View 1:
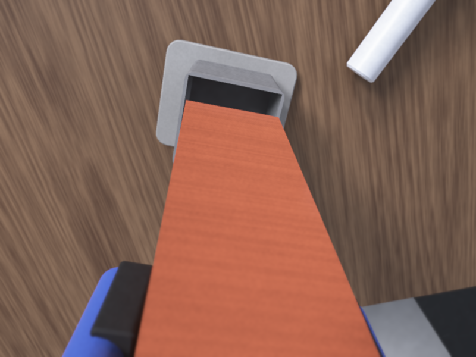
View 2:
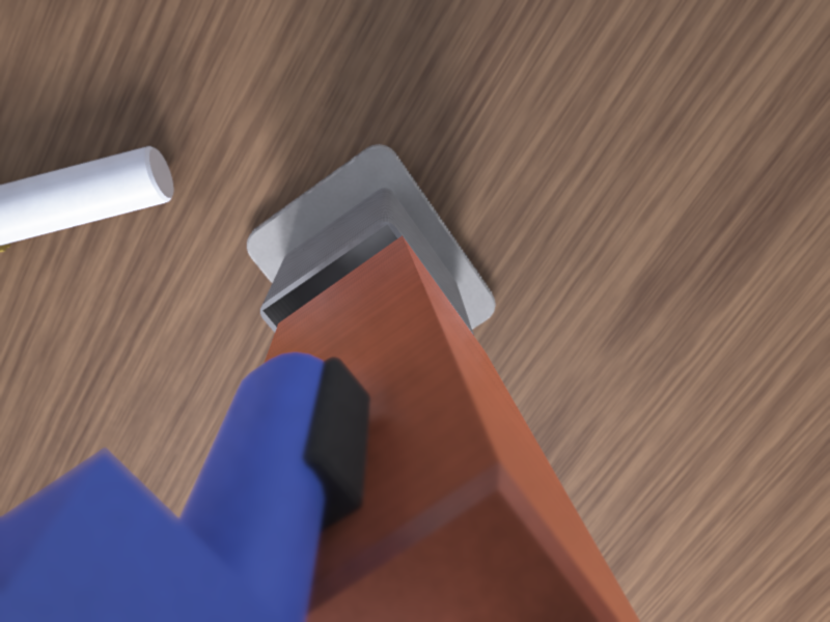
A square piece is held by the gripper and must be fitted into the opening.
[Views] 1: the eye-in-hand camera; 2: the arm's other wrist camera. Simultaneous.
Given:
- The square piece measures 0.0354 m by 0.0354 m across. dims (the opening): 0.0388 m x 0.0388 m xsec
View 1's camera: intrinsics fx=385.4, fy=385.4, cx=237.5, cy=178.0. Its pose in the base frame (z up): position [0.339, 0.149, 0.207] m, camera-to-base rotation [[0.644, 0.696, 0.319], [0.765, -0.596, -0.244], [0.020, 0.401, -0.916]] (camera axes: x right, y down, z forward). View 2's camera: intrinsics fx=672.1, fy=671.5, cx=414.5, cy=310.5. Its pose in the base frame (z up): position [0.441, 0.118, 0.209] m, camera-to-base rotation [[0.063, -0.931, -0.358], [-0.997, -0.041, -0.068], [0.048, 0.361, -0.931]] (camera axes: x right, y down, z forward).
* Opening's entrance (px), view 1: x=226, y=130
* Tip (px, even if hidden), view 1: x=224, y=149
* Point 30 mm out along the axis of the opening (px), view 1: x=226, y=154
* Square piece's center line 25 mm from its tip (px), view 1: x=225, y=180
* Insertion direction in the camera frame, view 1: [-0.02, -0.40, 0.92]
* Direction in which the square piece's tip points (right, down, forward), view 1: [-0.06, -0.49, 0.87]
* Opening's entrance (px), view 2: x=369, y=326
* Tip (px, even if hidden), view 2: x=384, y=337
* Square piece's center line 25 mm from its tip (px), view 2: x=389, y=374
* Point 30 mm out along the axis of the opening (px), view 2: x=367, y=379
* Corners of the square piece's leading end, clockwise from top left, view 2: x=286, y=323, x=400, y=241, x=478, y=350, x=368, y=425
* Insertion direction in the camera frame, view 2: [-0.05, -0.36, 0.93]
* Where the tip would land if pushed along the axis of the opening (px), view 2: x=383, y=317
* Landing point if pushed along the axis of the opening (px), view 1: x=224, y=139

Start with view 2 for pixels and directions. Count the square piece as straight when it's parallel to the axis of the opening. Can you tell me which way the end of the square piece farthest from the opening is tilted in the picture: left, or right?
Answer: Right

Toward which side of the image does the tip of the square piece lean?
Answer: Left

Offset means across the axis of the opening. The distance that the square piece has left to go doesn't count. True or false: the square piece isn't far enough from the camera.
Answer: True

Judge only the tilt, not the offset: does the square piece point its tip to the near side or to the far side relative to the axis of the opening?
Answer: Far side

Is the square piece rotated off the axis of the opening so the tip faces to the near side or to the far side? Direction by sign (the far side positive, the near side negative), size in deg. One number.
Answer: 5

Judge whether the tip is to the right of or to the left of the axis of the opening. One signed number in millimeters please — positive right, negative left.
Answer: 4
